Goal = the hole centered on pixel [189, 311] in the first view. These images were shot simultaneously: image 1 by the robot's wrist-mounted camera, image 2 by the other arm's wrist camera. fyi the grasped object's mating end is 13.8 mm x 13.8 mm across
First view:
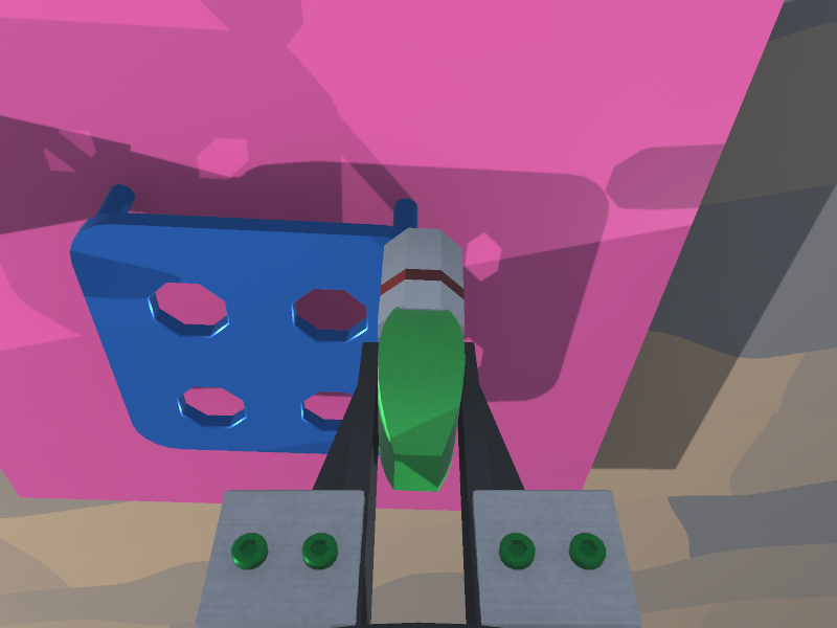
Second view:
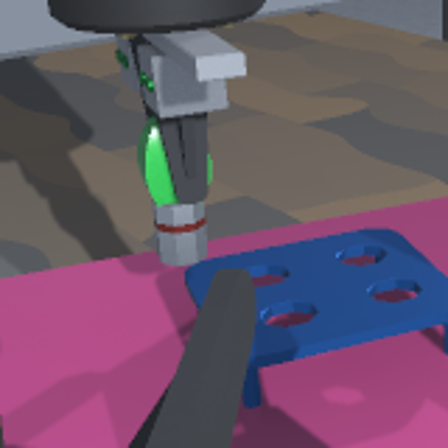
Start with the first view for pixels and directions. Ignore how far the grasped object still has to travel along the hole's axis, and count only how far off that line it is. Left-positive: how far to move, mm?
41.3 mm
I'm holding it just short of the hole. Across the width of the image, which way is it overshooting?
To the right.
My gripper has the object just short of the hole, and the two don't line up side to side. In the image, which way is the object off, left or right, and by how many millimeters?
Right, 41.3 mm
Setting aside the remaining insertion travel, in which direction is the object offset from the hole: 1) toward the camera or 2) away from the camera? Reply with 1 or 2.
1
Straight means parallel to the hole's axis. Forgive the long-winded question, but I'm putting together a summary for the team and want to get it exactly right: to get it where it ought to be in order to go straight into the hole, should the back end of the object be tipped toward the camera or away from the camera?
Toward
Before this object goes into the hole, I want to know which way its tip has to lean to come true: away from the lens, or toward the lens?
Away from the lens
